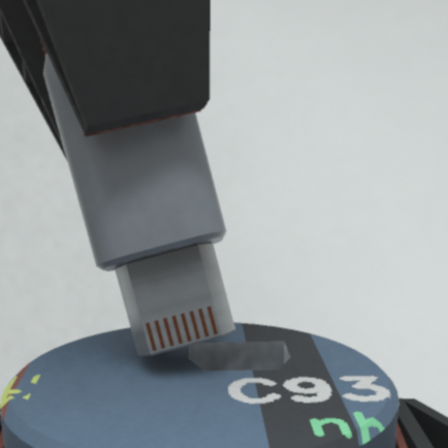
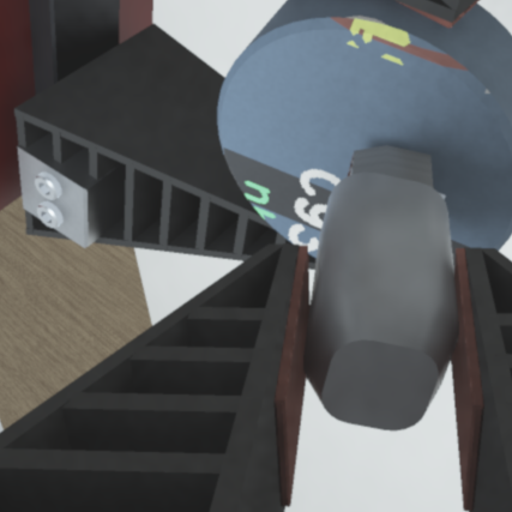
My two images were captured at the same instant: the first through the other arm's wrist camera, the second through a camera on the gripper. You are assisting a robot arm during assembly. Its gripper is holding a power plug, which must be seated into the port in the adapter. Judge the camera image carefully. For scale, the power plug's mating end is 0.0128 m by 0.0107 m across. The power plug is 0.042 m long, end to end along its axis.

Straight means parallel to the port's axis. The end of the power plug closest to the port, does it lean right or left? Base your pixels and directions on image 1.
It leans right.

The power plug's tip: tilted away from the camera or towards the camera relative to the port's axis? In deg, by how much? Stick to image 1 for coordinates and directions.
towards, 15°

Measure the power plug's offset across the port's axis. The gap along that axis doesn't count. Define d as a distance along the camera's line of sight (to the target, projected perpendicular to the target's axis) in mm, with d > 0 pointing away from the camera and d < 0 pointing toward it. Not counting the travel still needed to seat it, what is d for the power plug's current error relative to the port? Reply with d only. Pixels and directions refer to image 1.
-3.5

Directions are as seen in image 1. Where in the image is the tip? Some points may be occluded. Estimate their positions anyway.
[187, 343]

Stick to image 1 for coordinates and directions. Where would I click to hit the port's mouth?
[239, 355]

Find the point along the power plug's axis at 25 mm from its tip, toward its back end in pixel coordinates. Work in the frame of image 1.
[136, 151]

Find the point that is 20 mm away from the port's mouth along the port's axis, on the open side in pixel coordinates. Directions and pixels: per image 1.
[239, 204]

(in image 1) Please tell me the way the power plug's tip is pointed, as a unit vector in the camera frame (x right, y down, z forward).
[0.26, 0.96, 0.07]

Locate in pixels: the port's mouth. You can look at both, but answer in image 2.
[399, 212]

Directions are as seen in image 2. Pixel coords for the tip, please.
[383, 184]

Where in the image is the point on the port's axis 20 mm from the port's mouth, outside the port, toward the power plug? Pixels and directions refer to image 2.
[354, 305]

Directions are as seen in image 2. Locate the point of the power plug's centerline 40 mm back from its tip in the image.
[379, 374]

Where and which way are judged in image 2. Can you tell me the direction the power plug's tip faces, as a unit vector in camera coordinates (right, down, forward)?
[0.02, -0.51, 0.86]

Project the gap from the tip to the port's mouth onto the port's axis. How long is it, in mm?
2.9 mm

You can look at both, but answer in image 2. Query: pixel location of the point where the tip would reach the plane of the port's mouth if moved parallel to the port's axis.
[389, 172]

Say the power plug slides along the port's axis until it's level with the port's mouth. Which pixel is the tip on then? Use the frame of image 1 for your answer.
[187, 364]

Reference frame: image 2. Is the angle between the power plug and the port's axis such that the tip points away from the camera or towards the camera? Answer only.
away
